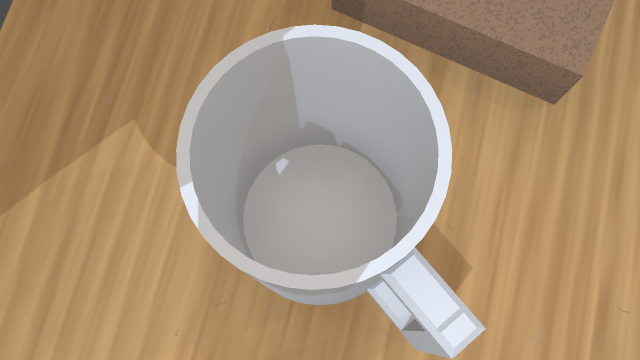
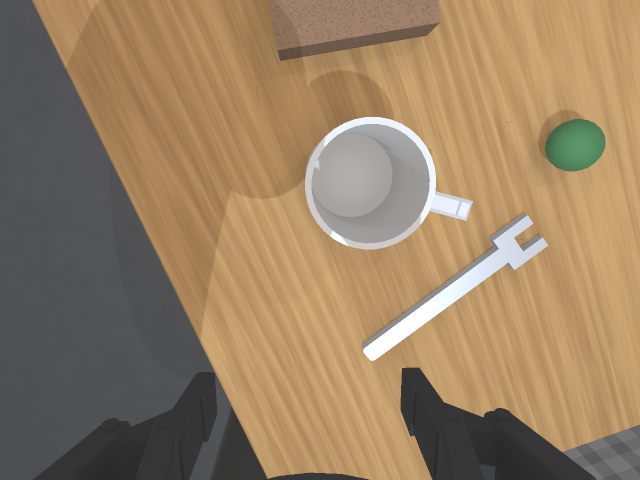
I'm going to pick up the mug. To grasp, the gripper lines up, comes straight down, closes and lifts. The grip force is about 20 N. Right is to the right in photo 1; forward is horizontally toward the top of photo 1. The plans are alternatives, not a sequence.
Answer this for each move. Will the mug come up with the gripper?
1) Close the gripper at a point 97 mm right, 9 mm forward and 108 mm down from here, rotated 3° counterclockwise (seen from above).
Yes.
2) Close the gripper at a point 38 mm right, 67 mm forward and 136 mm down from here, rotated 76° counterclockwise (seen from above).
No.
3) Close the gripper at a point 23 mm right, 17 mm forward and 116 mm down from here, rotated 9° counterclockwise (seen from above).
No.
